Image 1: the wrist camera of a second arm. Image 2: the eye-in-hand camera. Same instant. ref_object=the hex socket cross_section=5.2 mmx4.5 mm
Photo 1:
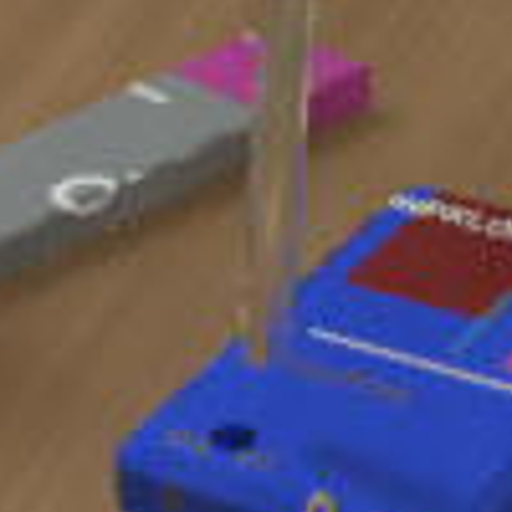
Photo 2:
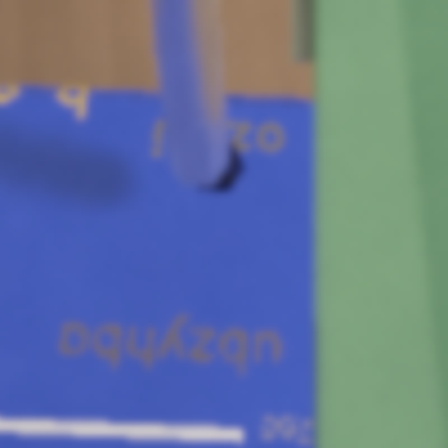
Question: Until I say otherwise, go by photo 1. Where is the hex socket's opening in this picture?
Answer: (233, 437)

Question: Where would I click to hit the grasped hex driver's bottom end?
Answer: (264, 358)

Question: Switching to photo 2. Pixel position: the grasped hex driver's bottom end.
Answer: (198, 162)

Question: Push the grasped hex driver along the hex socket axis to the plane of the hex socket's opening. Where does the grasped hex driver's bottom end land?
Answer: (197, 206)

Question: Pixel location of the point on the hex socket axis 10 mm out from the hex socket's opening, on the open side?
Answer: (217, 106)

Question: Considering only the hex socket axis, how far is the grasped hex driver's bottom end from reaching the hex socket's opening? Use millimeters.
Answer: 7.7 mm

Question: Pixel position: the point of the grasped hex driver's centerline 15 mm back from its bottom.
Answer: (190, 66)

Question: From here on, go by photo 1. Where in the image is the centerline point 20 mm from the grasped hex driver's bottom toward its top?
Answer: (275, 180)

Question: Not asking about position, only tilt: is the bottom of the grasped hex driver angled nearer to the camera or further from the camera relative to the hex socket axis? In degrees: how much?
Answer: 1.2° further

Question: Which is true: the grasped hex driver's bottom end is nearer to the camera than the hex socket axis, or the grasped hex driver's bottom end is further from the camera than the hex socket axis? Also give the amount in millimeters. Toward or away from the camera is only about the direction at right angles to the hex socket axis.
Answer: 2.5 mm further

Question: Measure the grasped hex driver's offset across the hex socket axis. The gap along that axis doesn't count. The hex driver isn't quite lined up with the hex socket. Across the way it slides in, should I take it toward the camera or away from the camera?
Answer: toward

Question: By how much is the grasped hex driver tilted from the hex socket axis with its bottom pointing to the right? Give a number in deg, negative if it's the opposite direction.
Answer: -2.6

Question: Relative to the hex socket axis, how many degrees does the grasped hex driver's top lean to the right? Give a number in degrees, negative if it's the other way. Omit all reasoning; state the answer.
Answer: 2.6

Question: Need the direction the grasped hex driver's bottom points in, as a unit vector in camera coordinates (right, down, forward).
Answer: [0.07, 0.80, 0.59]

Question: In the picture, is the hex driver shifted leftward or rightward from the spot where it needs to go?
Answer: It's shifted rightward.

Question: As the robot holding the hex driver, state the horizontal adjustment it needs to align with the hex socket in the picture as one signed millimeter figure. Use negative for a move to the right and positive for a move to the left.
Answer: +2.9 mm

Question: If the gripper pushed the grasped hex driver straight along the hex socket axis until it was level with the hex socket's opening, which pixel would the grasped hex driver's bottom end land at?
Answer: (263, 423)

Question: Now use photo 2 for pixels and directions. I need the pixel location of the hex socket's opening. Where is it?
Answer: (215, 165)

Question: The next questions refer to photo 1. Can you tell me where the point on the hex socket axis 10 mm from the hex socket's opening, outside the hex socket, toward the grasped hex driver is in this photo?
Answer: (233, 352)

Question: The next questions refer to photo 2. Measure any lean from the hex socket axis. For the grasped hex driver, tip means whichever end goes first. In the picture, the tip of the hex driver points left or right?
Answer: right

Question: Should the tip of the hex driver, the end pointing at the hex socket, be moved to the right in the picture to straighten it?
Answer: No
